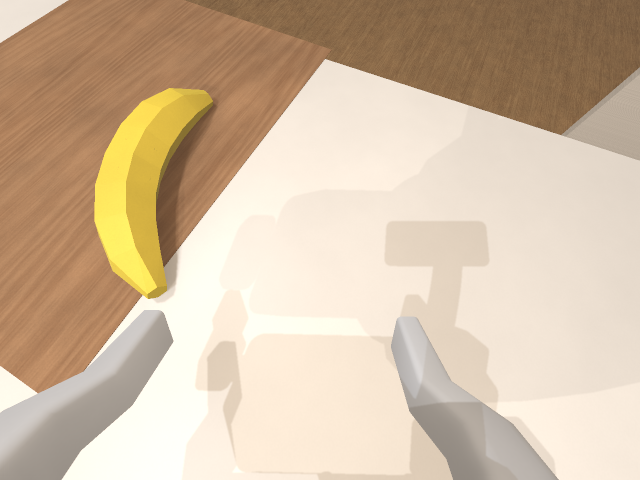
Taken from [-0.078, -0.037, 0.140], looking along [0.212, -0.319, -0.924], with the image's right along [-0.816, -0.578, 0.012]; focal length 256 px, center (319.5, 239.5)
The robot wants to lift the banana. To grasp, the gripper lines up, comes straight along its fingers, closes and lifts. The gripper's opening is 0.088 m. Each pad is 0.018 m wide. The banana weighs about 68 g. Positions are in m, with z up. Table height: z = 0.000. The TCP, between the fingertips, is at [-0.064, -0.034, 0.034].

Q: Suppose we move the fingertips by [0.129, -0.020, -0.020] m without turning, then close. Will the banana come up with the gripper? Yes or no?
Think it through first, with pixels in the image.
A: Open fingertips: [63, 168] and [210, 172]
Their height above the table: 0.014 m
Way in: clear.
The fingers overlap it by 0.030 m from their tips.
Width at the pads: 0.031 m
Once gripped, the pads press on it about 5° from head-on.
Weight: about 68 g
Center of mass: [146, 169]
The pads can hold that.
Answer: Yes

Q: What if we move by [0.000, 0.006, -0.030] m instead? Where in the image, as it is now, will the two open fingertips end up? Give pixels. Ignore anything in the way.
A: [192, 341] and [370, 345]

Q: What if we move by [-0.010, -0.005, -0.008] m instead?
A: [205, 333] and [415, 338]

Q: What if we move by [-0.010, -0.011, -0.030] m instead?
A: [230, 325] and [404, 329]

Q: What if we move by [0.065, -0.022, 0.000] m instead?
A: [109, 203] and [295, 208]
